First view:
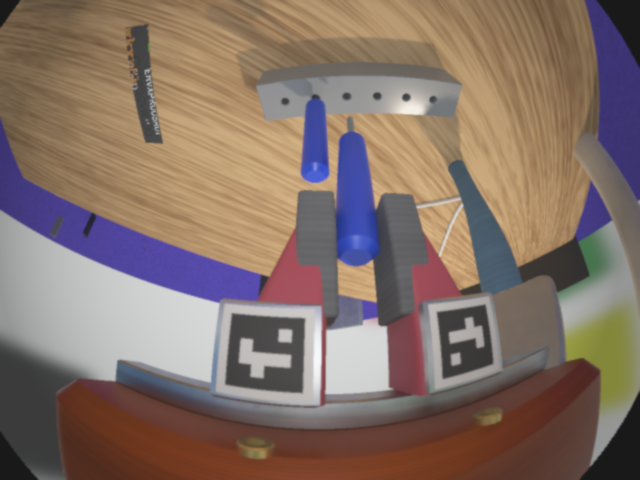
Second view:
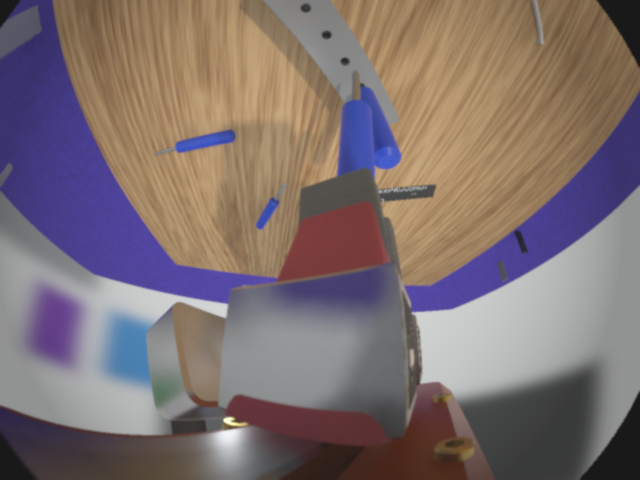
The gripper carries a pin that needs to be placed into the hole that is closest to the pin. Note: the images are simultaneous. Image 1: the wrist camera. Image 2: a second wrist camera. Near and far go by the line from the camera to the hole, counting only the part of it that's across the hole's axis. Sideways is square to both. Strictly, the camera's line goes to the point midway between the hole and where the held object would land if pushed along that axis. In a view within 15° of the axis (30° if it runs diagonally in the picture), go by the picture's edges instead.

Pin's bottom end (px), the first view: (349, 116)
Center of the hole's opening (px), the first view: (346, 96)
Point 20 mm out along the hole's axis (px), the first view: (350, 112)
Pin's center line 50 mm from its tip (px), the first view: (353, 165)
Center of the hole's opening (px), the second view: (345, 62)
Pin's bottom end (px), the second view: (355, 70)
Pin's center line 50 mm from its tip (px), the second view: (356, 144)
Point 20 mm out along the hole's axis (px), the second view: (349, 73)
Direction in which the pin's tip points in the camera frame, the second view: [0.13, -0.92, 0.37]
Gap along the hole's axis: 18.2 mm
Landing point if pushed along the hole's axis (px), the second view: (350, 60)
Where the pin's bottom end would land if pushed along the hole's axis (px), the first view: (346, 101)
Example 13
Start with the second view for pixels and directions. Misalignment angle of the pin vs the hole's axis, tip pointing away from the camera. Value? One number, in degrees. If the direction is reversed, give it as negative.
-6
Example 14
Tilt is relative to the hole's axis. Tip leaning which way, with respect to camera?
Toward the camera.
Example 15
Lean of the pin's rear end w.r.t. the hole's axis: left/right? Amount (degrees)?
Left, 10°
